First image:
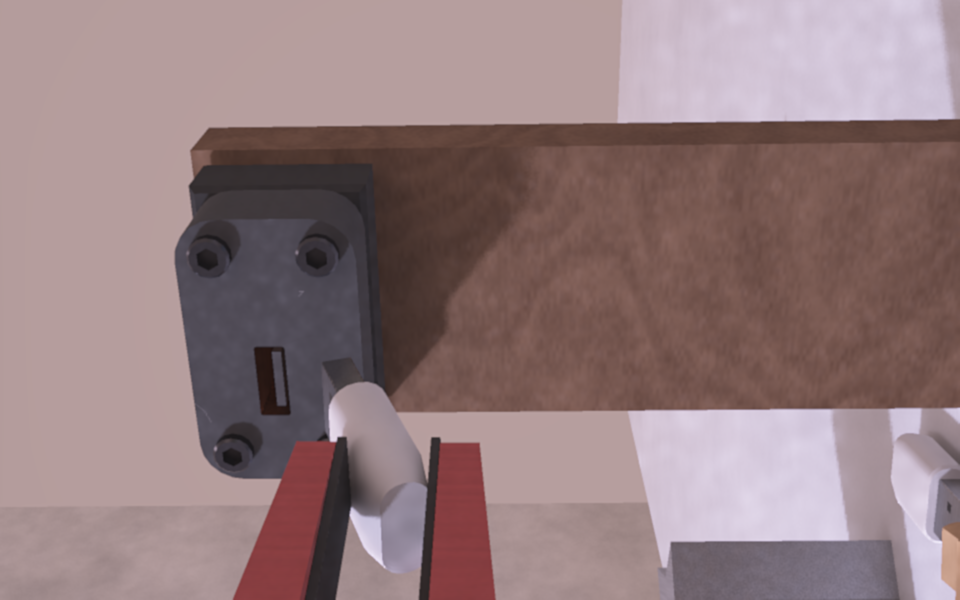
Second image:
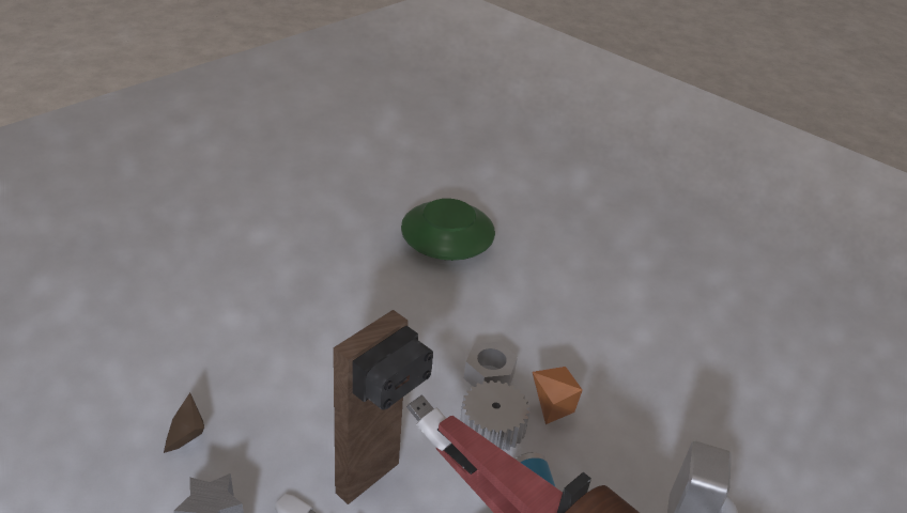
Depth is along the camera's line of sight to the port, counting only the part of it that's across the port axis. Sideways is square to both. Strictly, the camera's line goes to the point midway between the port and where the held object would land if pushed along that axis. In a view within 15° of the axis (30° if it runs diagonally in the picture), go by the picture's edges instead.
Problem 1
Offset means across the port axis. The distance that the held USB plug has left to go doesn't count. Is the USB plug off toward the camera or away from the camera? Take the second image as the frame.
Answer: away from the camera
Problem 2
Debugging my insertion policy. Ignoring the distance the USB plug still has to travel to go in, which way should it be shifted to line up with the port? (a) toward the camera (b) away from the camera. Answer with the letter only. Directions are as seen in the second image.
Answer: a
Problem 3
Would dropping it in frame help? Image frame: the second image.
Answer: No
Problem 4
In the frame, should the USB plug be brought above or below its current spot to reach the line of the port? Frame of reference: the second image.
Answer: Above
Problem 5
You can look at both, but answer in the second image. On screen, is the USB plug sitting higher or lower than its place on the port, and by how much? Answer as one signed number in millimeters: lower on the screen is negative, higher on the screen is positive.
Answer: -4.4 mm
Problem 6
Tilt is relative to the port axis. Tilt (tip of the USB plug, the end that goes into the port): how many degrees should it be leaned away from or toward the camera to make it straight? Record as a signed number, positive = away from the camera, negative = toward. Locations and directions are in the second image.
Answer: 17.0°
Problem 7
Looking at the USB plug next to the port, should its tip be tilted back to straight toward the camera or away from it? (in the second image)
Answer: Its tip should be tilted back away from the camera.
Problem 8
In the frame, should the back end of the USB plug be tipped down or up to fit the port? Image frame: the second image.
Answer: up
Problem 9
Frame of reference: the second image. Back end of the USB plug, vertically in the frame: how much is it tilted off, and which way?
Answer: 12.6°, down
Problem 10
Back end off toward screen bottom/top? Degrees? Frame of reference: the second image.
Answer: Toward screen bottom, 12.6°
